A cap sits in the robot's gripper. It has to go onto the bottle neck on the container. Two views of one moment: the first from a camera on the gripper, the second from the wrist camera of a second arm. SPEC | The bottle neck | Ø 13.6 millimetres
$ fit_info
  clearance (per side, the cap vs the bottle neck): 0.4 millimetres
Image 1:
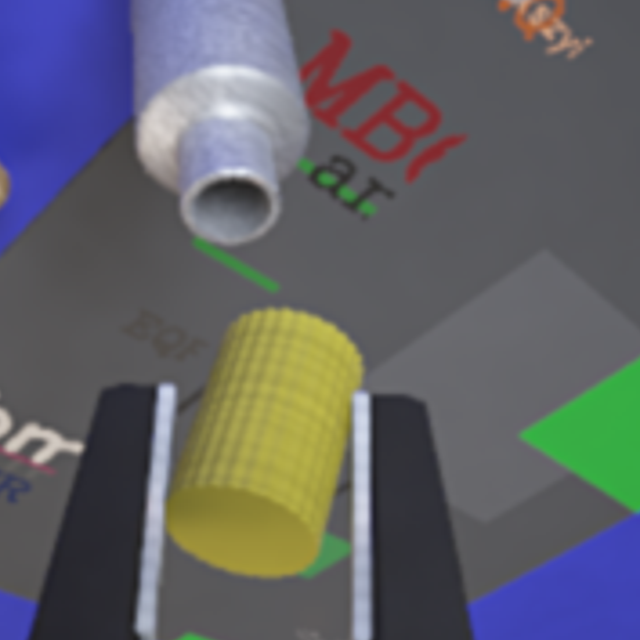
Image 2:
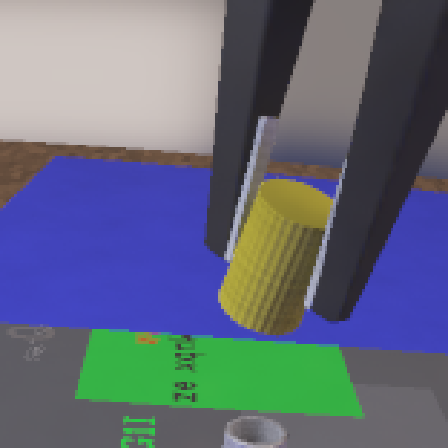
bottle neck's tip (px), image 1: (231, 209)
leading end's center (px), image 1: (291, 360)
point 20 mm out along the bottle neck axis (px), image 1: (243, 314)
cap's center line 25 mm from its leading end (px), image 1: (241, 526)
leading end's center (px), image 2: (259, 307)
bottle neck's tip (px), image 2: (256, 431)
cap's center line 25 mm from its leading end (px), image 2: (301, 207)
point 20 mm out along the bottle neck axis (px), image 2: (267, 344)
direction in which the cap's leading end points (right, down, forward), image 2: [-0.28, 0.77, 0.57]
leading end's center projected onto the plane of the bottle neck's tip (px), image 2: (247, 417)
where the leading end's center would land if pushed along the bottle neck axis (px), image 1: (271, 221)
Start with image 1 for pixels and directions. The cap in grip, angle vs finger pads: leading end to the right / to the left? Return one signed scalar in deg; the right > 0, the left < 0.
+12
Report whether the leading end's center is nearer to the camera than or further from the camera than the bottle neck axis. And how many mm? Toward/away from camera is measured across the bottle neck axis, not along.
further, 3 mm
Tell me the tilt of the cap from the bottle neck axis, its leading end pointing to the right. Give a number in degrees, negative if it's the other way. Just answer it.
+19
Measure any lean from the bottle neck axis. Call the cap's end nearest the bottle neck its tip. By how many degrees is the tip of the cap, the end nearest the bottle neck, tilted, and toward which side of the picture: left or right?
19° to the right
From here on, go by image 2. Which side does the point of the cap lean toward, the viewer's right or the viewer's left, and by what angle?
The viewer's left, 14°
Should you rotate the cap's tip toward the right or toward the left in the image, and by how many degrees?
Toward the right, 14°
